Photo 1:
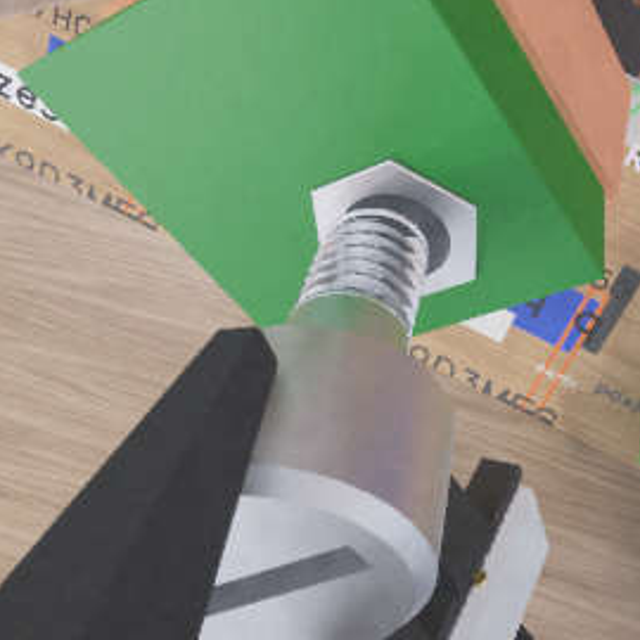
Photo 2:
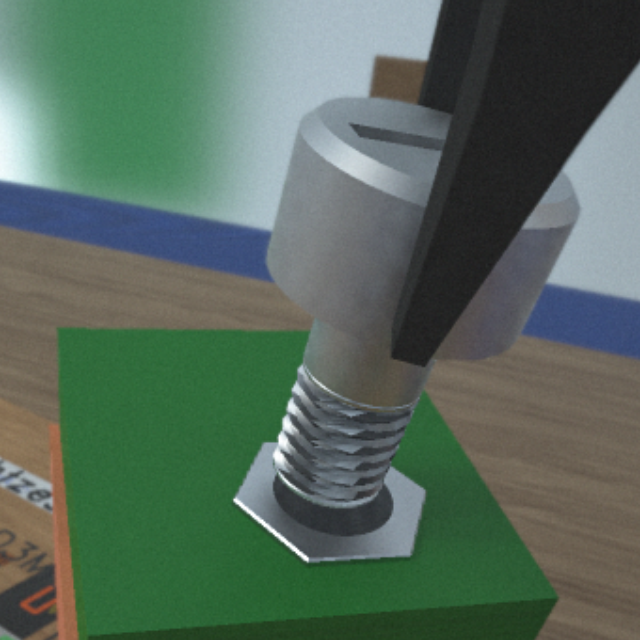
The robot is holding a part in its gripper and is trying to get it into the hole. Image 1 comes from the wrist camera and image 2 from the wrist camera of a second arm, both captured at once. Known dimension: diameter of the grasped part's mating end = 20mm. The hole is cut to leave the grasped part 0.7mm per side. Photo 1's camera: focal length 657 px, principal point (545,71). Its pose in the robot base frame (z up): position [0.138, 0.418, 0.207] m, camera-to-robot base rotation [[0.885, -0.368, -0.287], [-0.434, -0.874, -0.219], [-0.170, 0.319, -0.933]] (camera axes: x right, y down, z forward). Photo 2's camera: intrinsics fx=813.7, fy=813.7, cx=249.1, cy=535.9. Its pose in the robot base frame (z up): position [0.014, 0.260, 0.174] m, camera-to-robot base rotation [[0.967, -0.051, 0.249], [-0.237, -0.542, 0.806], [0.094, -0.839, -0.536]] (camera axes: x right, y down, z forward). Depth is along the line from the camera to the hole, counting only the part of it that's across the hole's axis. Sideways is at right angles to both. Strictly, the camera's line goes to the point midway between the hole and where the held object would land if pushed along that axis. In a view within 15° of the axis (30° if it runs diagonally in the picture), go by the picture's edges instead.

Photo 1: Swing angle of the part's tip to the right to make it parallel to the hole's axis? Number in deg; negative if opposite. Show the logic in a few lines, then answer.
Tip at (378,247)
50 mm back along its center line: (281,538)
If it were straight, that would be at (249,541)
The difference has a component of 28.0 px to the right
At about 8.45 px/mm, that's 28.0 / 8.45 = 3.3 mm
Its tail end leans asin(3.3 / 50) = 4° that way, so its tip points to the left
Final answer: 4
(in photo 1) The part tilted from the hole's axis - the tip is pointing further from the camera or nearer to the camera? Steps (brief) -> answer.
If it were straight, the part would be seen about 47° from end-on
It's seen about 44° from end-on
Its tail end leans 47 - 44 = 3° nearer to the camera, so its tip points further from the camera
Final answer: further
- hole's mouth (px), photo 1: (395,238)
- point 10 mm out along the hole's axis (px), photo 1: (379,277)
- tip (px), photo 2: (325,473)
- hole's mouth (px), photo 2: (333,494)
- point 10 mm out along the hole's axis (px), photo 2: (345,448)
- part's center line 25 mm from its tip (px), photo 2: (371,347)
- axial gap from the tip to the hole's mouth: 3.4 mm
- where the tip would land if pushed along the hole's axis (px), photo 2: (322,488)
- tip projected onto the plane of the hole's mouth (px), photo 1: (383,234)
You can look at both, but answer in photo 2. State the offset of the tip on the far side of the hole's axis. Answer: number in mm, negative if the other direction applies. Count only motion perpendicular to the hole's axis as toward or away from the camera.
0.8
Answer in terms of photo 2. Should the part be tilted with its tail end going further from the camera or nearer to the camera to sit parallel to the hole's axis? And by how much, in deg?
1° nearer
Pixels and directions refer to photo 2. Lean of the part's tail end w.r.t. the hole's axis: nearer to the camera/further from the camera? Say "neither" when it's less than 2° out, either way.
neither
